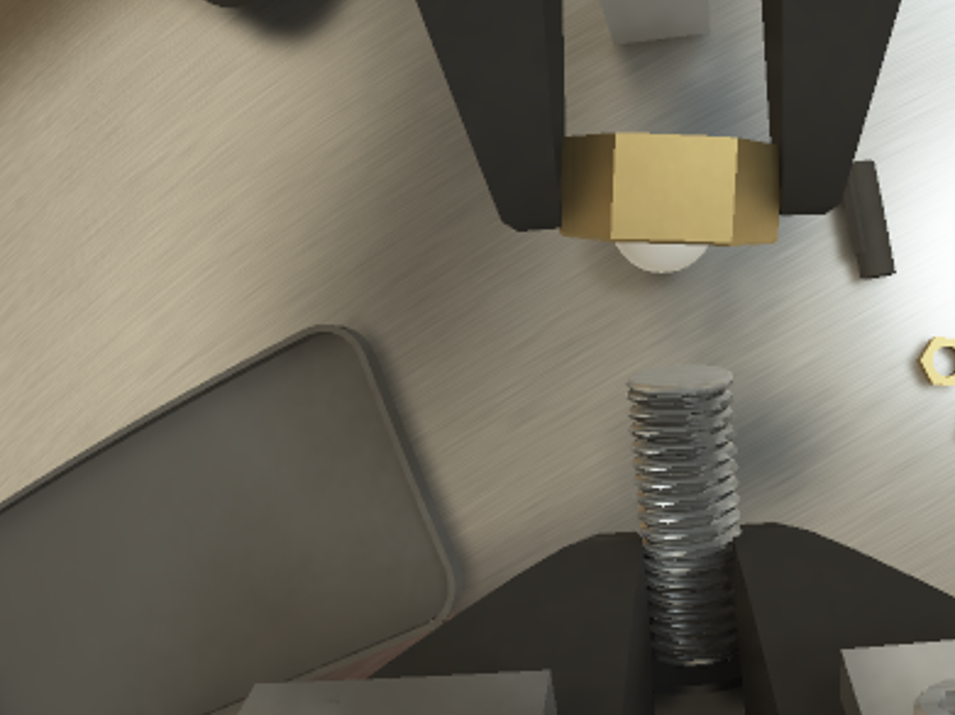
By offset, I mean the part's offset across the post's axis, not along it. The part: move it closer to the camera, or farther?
Farther
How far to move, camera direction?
3.1 mm away from the camera.
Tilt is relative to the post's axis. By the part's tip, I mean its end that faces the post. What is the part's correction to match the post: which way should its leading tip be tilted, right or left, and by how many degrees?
Right, 5 degrees
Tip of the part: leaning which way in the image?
Left
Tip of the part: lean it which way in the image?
Right
